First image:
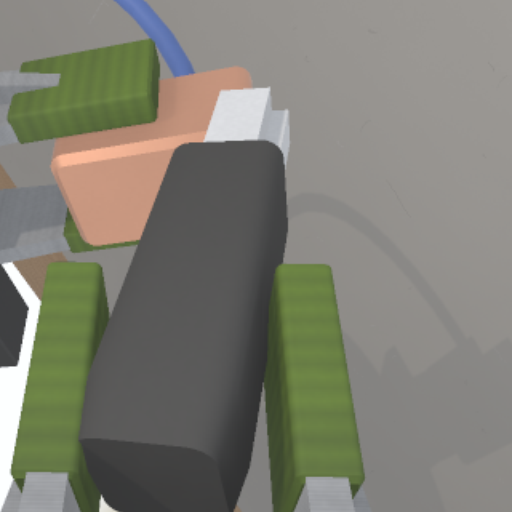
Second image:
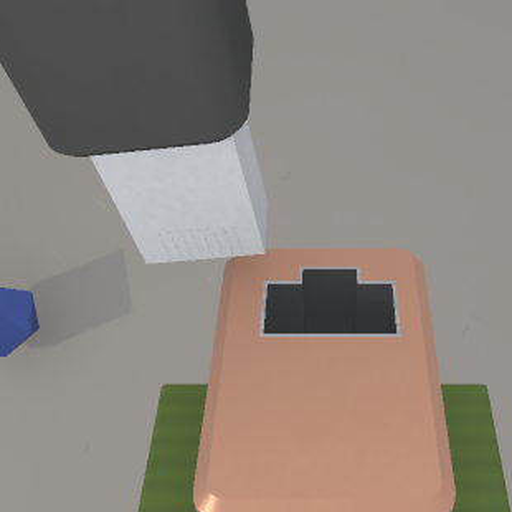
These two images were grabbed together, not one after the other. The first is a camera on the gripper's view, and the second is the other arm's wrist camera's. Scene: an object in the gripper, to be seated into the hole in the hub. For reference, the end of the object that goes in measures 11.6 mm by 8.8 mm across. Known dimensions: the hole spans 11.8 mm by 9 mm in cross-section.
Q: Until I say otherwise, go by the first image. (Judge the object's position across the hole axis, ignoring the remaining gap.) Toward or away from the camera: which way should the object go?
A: Away from the camera
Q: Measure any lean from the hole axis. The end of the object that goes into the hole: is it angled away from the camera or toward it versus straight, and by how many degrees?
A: Away from the camera, 6°
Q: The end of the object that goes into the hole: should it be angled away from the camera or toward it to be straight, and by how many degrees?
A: Toward the camera, 6°
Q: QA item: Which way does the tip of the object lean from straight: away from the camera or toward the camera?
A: The tip leans 6° away from the camera.
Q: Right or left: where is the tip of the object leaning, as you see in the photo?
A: right
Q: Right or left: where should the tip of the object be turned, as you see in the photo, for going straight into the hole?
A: left
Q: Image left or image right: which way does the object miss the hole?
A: Image right
